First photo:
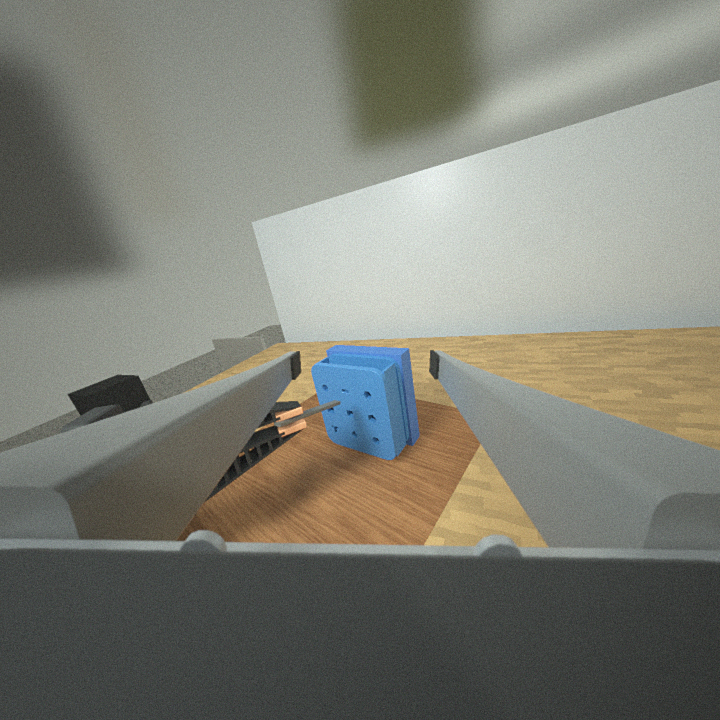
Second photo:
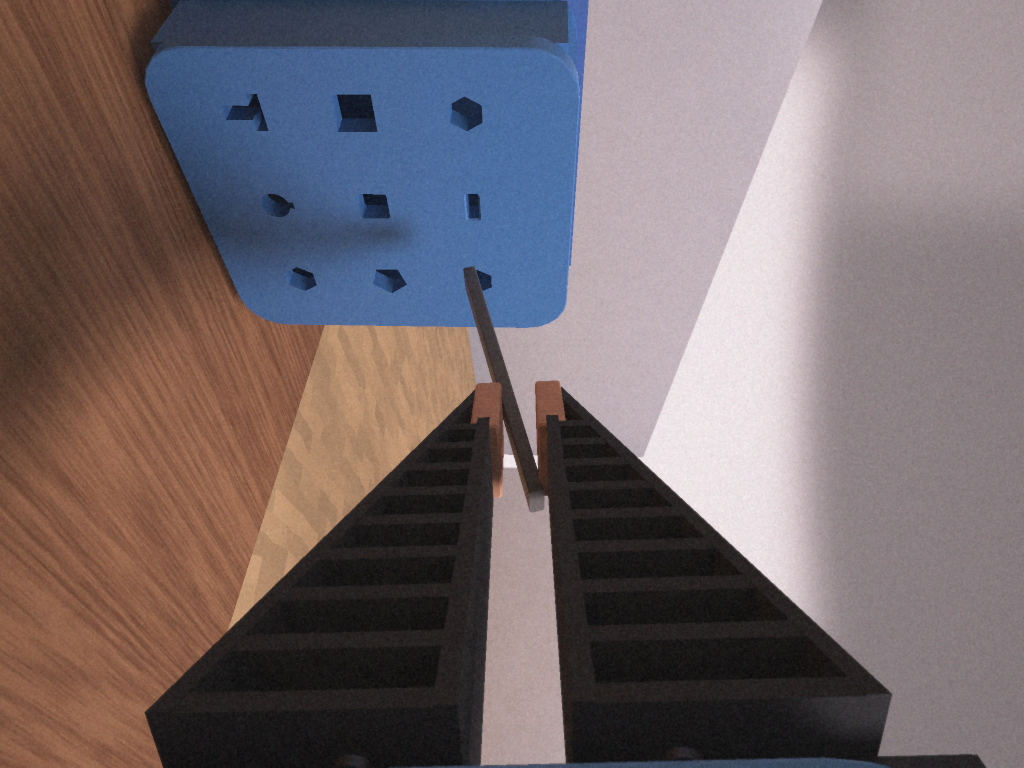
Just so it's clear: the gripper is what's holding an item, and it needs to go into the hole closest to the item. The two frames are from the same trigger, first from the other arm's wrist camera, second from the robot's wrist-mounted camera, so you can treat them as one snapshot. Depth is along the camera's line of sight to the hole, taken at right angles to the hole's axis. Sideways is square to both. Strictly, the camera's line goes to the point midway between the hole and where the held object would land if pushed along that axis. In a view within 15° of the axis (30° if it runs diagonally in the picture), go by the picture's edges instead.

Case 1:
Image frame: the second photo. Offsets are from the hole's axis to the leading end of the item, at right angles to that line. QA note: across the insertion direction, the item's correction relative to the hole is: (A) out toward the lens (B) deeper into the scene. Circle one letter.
A

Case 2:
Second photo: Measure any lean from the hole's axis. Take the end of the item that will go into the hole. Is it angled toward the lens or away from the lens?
Away from the lens

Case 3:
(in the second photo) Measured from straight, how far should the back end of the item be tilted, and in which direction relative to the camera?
4°, away from the camera

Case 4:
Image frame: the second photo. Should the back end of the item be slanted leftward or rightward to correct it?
It should be slanted leftward.

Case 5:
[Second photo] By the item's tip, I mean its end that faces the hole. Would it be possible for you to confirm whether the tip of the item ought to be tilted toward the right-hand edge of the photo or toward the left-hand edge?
It ought to be tilted toward the right-hand edge.

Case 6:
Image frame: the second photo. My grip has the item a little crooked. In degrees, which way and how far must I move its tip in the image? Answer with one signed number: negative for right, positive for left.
-15°

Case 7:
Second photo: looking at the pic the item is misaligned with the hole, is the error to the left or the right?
to the right

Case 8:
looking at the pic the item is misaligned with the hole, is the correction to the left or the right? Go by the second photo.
to the left

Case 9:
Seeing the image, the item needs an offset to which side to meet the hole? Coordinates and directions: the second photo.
The left
